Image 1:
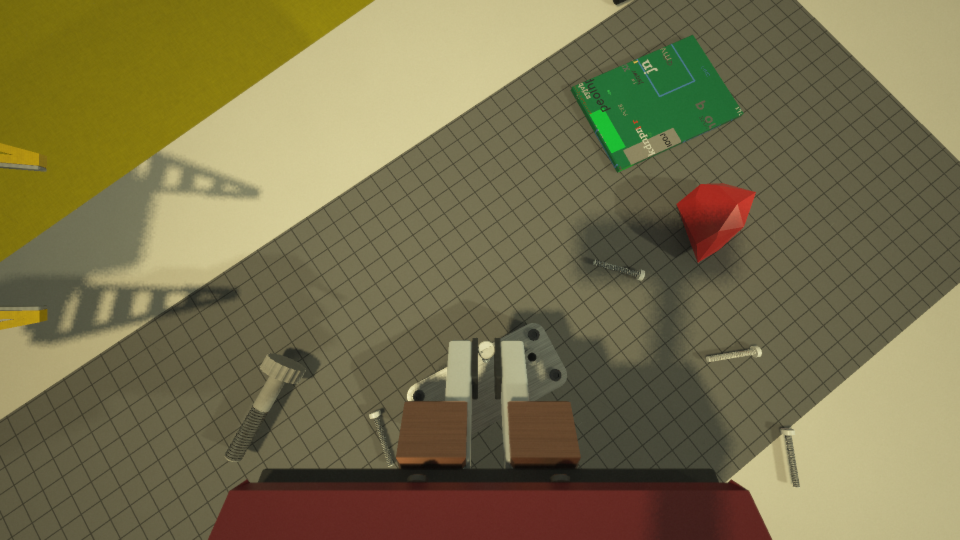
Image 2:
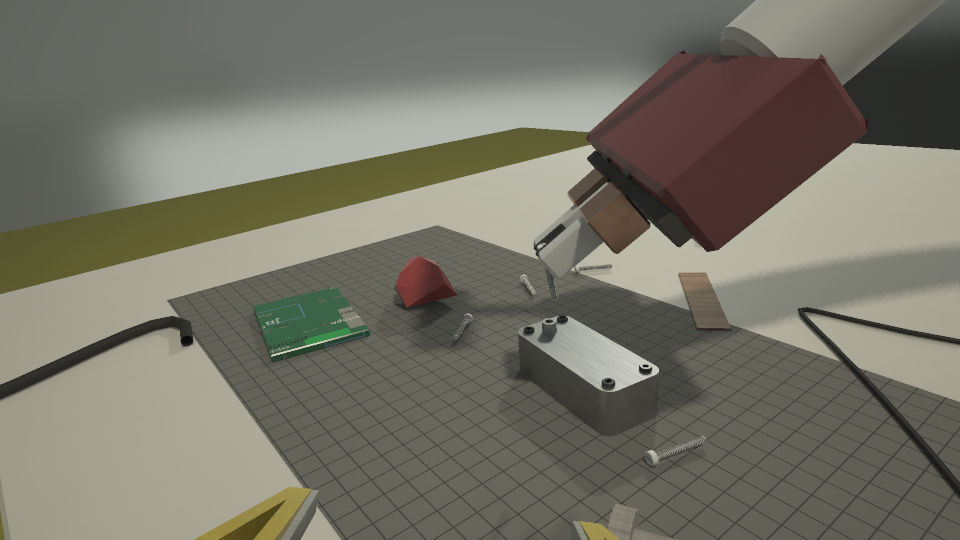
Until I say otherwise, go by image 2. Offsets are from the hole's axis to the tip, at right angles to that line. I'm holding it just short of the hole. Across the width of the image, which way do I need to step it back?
To the left.

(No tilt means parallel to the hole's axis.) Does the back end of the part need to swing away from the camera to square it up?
Yes

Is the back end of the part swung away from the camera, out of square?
No

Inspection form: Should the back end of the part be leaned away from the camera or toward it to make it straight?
The back end should be leaned 2° away from the camera.

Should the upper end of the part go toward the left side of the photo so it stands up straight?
No

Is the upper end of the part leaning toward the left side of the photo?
Yes

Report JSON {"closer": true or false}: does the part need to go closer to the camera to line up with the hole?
{"closer": false}

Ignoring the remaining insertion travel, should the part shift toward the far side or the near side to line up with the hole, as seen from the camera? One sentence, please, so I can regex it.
It should shift toward the far side.
